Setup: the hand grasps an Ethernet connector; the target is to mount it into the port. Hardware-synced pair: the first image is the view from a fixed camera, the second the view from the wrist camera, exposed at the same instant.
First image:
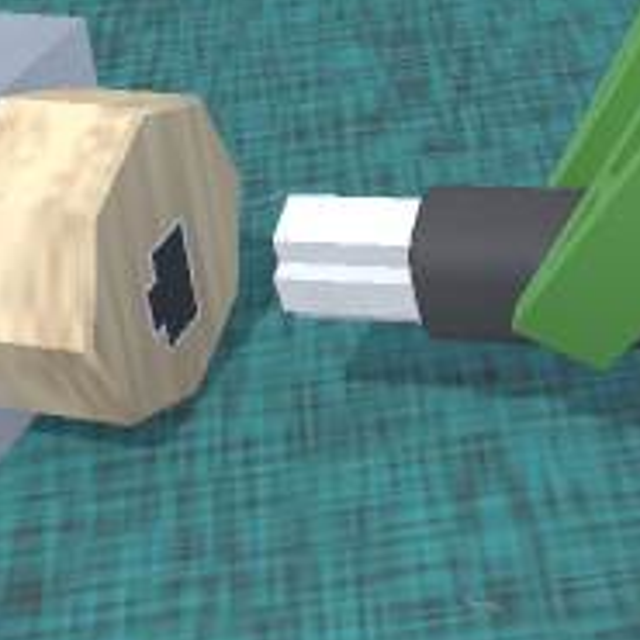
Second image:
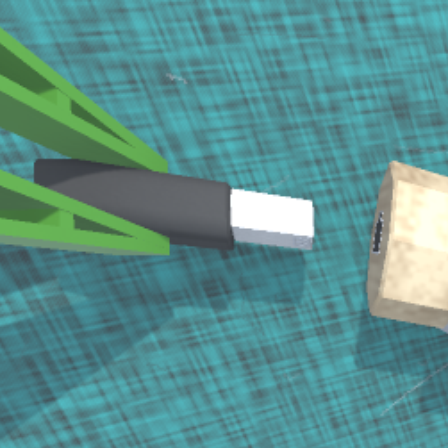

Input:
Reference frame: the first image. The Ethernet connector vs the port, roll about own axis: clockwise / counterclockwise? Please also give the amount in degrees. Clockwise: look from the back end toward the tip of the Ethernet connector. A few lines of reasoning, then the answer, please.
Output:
Across its tip, its midline runs from (280, 287) to (301, 225)
Matched to the port, that would run from (278, 278) to (303, 234)
So it's rolled about 15° counterclockwise
Final answer: 15° counterclockwise
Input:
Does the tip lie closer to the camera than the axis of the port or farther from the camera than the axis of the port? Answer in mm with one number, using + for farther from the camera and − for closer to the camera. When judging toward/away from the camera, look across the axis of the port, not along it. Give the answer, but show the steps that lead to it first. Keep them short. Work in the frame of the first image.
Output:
The first image: tip at (290, 256), port at (175, 284)
The second image: tip at (312, 229), port at (377, 237)
Let g be the gap along the axis, d the offset away from the first image's camera, and s the offset downward in the first image
s ≈ -4.3 mm
In the first image it looks 11.7 mm out along the axis: 0.89 g + 0.46 d = 11.7
In the second image it looks 1.6 mm across the axis (down is positive): 0.84 d - 0.54 s = 1.6
Solving: g = 13.6 mm, d = -0.9 mm
Final answer: -0.9
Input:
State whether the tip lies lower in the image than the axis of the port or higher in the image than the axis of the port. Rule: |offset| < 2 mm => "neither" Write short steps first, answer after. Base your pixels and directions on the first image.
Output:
Tip at (290, 256), port at (175, 284)
Gap along the axis ≈ 13.7 mm
Pushed straight in, it lands at (176, 244)
Its miss has a component of 40.6 px up in the image
Scale that way ≈ 9.36 px/mm
Offset = 40.6 / 9.36 = 4.3 mm
Final answer: higher
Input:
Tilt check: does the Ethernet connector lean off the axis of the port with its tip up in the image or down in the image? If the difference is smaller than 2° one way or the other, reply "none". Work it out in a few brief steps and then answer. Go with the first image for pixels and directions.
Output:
Tip at (290, 256)
20 mm back along its center line: (475, 263)
If it were straight, that would be at (468, 274)
The difference has a component of 11.7 px up in the image
At about 9.85 px/mm, that's 11.7 / 9.85 = 1.2 mm
Its back end leans asin(1.2 / 20) = 3° that way, so its tip points down in the image
Final answer: down
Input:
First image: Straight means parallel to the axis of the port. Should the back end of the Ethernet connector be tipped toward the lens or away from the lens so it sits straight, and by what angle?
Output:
Toward the lens, 5°
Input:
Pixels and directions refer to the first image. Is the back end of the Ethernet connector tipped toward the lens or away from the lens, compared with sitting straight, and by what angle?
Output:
Away from the lens, 5°
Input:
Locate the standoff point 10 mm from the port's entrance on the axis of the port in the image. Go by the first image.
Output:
(258, 294)
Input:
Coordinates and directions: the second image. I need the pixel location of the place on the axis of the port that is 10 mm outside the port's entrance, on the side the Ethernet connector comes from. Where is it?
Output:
(330, 225)
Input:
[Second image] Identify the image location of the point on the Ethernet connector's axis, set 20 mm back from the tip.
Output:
(203, 214)
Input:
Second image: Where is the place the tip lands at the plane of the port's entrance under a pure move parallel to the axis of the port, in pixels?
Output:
(378, 244)
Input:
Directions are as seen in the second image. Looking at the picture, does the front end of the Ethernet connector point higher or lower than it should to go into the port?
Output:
higher
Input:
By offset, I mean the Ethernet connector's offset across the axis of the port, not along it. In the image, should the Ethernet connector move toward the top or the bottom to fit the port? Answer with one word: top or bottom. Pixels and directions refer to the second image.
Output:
top
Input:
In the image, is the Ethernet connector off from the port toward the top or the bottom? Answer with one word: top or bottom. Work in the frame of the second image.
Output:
bottom
